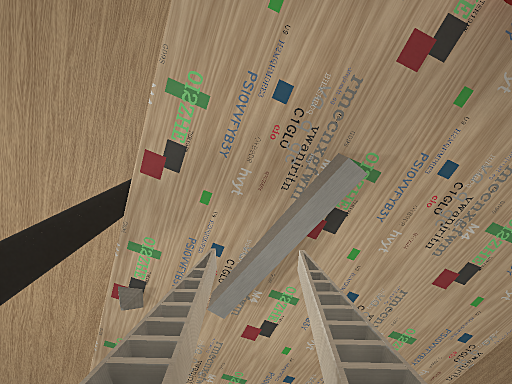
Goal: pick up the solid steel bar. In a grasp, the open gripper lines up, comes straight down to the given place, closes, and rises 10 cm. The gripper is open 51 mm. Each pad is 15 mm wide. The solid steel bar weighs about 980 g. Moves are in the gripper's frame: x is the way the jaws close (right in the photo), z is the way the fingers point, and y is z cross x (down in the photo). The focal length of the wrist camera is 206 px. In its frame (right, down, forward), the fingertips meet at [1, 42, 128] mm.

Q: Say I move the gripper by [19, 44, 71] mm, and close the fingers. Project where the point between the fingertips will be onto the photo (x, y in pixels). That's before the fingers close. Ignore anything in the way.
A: [276, 250]

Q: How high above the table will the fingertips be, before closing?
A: 22 mm

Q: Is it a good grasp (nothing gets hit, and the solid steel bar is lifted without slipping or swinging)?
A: No

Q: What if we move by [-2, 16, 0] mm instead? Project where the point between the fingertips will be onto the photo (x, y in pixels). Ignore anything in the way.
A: [254, 280]

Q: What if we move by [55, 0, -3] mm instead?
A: [347, 264]

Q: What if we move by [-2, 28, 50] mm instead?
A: [254, 249]

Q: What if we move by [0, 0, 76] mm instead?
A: [257, 208]
